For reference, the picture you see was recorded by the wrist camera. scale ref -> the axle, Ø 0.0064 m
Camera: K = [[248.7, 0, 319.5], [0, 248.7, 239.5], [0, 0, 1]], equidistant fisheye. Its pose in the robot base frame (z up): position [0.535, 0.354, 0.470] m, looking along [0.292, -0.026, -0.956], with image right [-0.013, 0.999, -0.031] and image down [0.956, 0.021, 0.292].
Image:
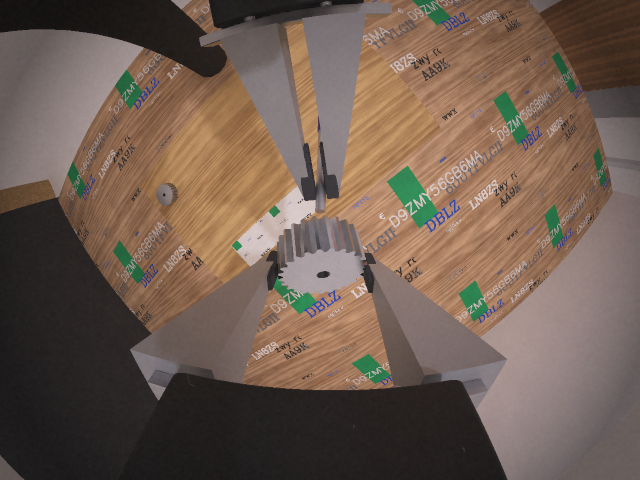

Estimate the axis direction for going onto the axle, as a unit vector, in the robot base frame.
[-0.84, 0.00, -0.55]
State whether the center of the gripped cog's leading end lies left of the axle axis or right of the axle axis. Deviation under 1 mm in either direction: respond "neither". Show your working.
Leading end at [318, 243], axle at [320, 211]
Gap along the axis ≈ 20.1 mm
Pushed straight on, it lands at [319, 212]
Its miss has a component of 0.9 px left
Scale that way ≈ 1.64 px/mm
Offset = 0.9 / 1.64 = 0.5 mm
Final answer: neither
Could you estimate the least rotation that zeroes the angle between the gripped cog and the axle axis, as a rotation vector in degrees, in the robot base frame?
[5, 20, -8]
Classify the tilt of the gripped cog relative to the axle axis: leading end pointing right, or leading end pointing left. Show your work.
Leading end at [318, 243]
20 mm back along its center line: [323, 273]
If it were straight, that would be at [317, 277]
The difference has a component of 5.5 px right
At about 1.81 px/mm, that's 5.5 / 1.81 = 3.0 mm
Its back end leans asin(3.0 / 20) = 9° that way, so its leading end points left
Final answer: left
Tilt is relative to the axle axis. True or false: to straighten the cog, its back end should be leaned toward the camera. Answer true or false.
false
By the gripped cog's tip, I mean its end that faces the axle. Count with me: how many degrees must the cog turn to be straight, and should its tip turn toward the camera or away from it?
21 degrees, toward the camera.
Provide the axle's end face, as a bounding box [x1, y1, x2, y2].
[315, 209, 325, 213]
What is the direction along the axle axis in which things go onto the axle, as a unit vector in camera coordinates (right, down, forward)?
[0.03, -0.96, 0.28]
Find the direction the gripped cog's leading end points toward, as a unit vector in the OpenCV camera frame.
[-0.13, -0.79, 0.60]
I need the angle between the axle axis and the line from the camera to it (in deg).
67°
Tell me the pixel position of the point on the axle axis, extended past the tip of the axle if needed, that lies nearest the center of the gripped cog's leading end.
[319, 243]
